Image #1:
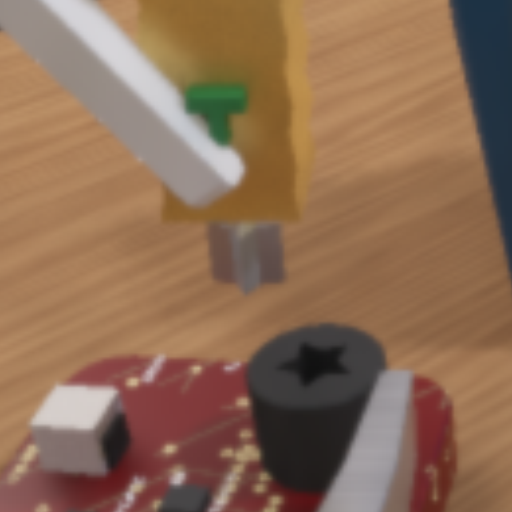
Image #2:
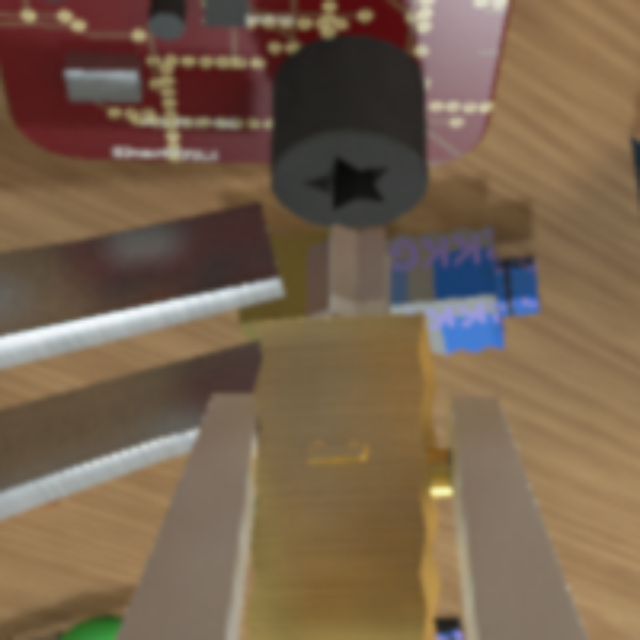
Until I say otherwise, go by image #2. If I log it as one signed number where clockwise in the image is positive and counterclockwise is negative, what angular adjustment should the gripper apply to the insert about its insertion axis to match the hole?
10°

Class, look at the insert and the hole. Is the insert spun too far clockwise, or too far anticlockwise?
anticlockwise

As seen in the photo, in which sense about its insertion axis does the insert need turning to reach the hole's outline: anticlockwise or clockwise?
clockwise

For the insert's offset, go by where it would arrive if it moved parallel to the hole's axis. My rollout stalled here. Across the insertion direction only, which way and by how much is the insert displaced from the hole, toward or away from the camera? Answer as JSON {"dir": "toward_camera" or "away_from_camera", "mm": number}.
{"dir": "toward_camera", "mm": 7.3}

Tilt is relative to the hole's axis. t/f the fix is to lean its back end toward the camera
true

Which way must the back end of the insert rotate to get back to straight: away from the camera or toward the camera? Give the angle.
Toward the camera, 4°

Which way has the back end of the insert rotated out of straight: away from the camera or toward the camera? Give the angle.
Away from the camera, 4°
